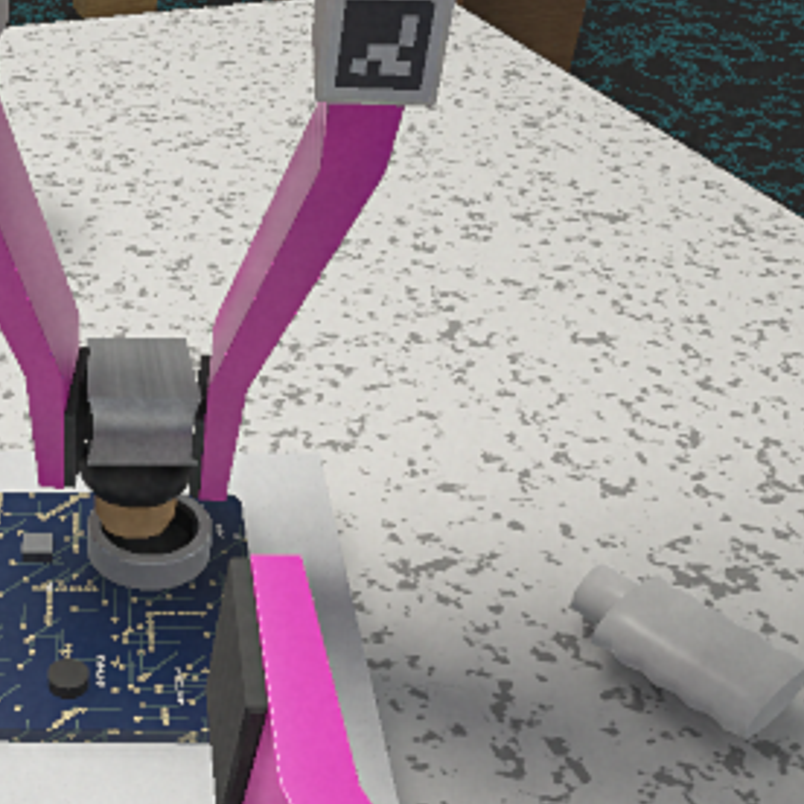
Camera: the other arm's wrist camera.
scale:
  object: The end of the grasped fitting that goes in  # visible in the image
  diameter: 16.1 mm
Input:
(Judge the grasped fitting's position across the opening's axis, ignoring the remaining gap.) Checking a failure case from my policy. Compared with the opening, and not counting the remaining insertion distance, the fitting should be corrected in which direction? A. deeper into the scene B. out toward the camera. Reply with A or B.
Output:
A
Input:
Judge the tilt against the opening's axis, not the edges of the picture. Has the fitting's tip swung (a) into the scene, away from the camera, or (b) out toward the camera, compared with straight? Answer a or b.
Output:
b
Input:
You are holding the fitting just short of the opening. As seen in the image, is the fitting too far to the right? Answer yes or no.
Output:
No
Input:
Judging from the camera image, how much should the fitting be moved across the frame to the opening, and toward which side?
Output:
3 mm toward the right
